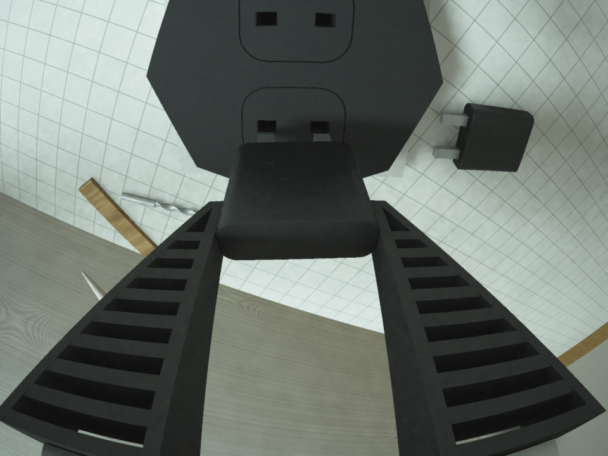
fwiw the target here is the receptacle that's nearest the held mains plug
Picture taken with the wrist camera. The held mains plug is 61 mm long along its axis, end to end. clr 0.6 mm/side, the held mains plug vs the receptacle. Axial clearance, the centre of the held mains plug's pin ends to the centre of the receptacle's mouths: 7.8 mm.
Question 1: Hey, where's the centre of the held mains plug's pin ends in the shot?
(293, 138)
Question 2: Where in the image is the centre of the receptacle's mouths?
(293, 127)
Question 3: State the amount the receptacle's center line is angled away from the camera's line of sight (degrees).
20°
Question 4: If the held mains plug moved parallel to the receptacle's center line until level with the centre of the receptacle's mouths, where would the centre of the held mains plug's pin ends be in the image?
(293, 131)
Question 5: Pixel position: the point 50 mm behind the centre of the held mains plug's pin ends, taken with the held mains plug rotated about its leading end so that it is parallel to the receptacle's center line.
(292, 207)
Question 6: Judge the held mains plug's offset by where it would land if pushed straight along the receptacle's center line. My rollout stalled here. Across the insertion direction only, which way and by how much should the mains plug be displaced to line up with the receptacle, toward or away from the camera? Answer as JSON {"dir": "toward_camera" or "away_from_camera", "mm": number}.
{"dir": "toward_camera", "mm": 2}
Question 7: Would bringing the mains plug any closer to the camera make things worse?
No
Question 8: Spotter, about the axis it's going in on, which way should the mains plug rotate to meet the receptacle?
Clockwise
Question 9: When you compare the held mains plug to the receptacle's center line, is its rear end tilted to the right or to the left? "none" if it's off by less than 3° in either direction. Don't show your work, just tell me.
none
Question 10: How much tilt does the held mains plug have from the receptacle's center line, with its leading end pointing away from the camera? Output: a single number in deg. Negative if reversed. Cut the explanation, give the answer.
-3
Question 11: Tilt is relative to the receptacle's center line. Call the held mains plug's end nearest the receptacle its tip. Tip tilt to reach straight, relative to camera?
3° away from the camera.
